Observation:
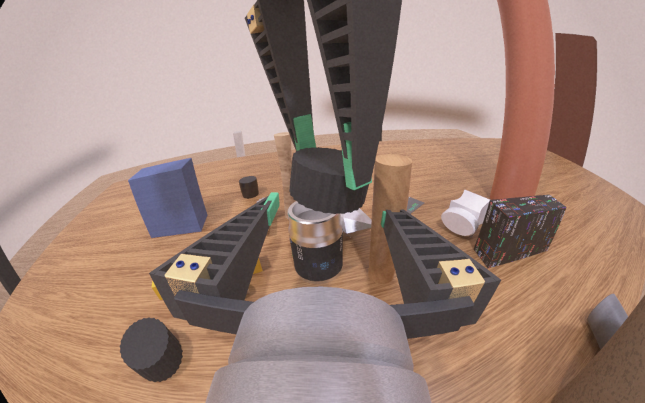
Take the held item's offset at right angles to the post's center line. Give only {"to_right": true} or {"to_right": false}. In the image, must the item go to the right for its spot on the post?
{"to_right": false}
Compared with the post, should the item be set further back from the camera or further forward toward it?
Further back
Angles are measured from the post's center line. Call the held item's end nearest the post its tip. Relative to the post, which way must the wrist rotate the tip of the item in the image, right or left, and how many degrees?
Right, 11 degrees
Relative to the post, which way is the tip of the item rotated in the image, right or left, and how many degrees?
Left, 11 degrees
